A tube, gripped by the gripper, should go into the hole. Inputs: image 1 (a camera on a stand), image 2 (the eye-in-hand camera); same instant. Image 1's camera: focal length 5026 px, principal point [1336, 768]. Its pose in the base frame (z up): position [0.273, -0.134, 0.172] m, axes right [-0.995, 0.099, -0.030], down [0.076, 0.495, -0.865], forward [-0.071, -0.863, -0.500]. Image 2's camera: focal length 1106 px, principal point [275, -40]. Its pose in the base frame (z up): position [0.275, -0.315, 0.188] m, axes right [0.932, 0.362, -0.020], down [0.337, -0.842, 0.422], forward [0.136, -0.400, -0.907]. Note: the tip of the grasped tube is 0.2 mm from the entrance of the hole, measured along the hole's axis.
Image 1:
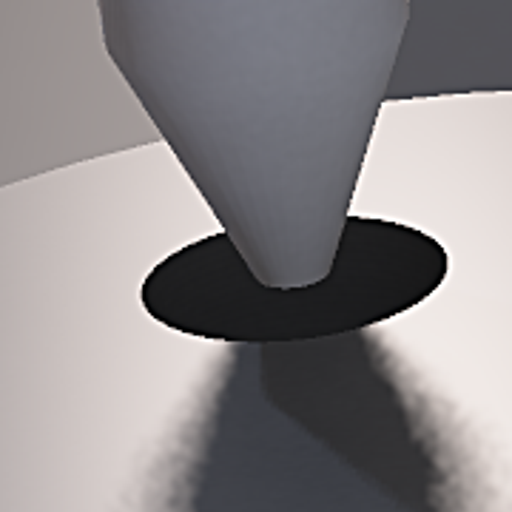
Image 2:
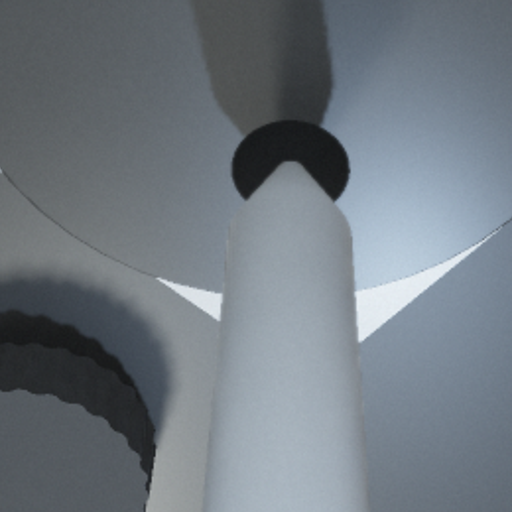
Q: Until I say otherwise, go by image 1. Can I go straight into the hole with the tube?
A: Yes. It's lined up and straight, so guide it straight in.

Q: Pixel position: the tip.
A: [293, 272]

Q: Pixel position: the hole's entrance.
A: [295, 277]

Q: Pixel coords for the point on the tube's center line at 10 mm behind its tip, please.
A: [269, 112]

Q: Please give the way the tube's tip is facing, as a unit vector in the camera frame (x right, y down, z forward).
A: [0.03, 0.86, 0.50]

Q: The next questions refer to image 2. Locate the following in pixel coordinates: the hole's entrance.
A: [290, 170]

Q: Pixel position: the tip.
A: [290, 172]

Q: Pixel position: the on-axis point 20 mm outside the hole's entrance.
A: [289, 260]

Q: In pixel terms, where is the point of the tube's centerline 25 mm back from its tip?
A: [288, 289]

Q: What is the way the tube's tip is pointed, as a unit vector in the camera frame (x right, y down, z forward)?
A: [0.02, -0.42, 0.91]

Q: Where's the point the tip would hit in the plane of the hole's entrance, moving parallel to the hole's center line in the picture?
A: [290, 172]

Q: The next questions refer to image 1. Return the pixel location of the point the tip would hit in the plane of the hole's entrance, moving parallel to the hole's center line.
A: [293, 275]

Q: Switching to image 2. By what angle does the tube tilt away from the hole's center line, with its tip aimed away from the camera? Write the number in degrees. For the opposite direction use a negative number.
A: 0
